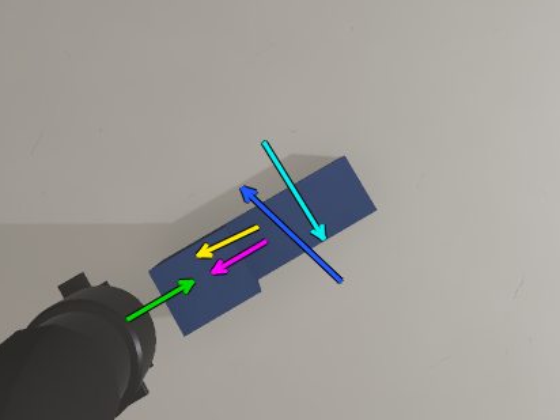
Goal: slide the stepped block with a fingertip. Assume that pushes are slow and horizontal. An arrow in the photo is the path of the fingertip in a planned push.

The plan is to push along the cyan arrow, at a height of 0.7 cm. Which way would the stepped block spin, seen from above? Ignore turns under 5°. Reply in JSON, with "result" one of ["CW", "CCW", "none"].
{"result": "CW"}
